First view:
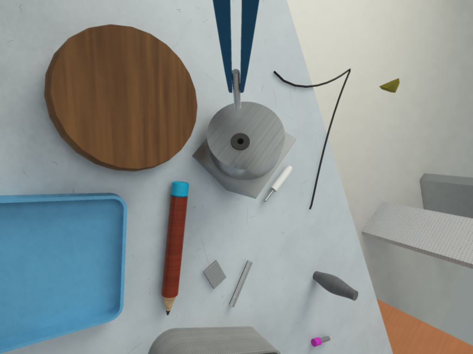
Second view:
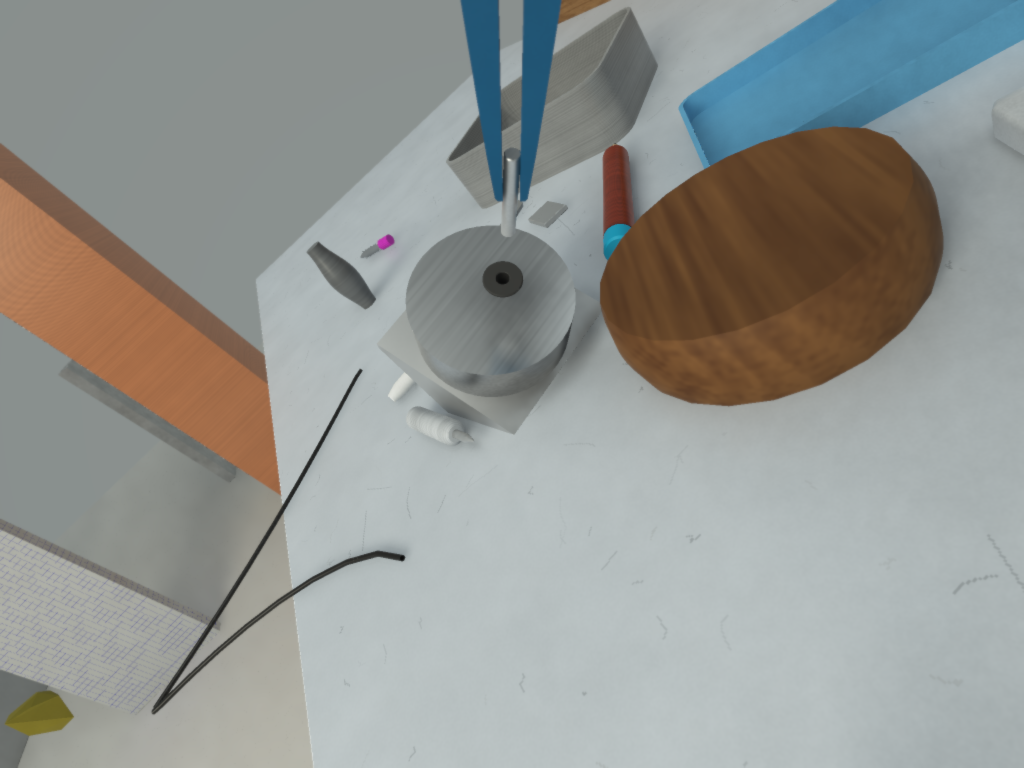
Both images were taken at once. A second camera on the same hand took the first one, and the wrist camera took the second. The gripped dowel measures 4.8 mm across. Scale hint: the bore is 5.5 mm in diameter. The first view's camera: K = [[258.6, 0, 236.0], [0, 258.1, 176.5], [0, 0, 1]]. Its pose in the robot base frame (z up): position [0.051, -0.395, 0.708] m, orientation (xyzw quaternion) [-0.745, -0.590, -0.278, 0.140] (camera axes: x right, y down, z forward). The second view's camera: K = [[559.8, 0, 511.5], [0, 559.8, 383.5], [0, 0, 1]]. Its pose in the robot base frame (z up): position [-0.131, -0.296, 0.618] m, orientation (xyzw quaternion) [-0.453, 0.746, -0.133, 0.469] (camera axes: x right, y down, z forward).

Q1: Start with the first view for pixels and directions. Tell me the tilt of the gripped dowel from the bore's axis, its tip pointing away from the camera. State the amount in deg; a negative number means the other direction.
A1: 0.0
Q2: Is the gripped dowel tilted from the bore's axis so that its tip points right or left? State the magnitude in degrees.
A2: Right, 2.4°
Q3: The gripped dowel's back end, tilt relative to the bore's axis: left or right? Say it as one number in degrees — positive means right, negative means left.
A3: -2.4
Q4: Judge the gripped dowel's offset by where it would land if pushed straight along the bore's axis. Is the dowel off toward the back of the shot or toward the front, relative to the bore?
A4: Toward the back
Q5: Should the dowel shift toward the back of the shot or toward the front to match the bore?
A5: Toward the front
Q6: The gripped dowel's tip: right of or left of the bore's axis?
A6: Left
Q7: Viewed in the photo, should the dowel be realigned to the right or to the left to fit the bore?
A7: Right
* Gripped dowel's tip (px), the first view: (237, 107)
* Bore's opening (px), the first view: (240, 141)
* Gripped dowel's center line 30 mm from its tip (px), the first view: (235, 77)
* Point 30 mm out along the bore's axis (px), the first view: (240, 121)
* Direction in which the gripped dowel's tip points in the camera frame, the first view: [0.04, 0.36, 0.93]
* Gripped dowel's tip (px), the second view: (508, 231)
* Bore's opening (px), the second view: (502, 278)
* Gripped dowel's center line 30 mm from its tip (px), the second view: (511, 166)
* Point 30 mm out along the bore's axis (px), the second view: (501, 232)
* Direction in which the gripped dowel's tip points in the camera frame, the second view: [-0.04, 0.36, 0.93]
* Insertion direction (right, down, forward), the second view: [0.00, 0.36, 0.93]
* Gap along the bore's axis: 38.7 mm
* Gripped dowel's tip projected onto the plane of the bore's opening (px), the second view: (508, 291)
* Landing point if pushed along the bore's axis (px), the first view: (237, 134)
